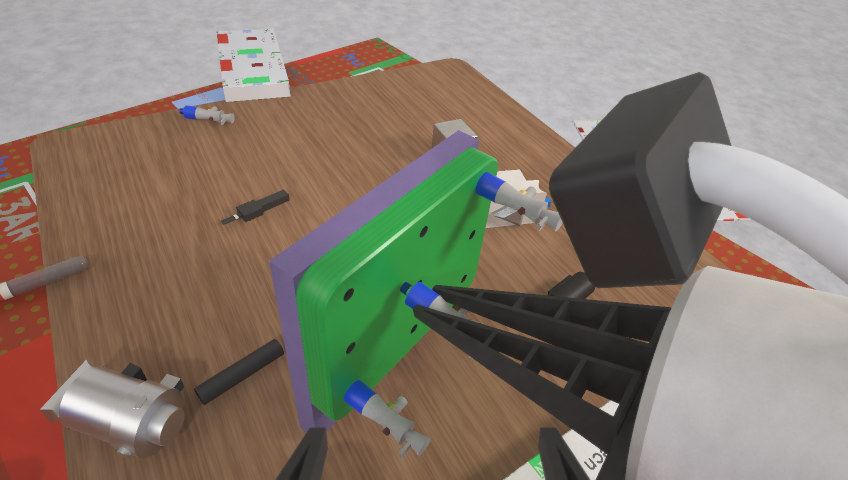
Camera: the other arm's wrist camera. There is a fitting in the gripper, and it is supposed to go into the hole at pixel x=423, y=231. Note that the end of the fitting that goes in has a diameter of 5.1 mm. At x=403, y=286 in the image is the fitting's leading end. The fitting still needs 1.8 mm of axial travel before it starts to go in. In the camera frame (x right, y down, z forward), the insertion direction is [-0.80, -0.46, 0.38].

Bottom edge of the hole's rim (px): x=420, y=237
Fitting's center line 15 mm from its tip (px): x=431, y=305
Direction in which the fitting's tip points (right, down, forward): [-0.81, -0.50, 0.31]
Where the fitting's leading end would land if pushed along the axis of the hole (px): x=399, y=284
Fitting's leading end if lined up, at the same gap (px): x=427, y=233
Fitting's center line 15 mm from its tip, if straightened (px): x=430, y=304
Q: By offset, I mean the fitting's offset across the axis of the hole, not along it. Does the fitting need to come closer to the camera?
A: Yes.
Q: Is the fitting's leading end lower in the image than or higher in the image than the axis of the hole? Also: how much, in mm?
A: Lower, 24.4 mm
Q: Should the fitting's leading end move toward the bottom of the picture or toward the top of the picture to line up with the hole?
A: Up
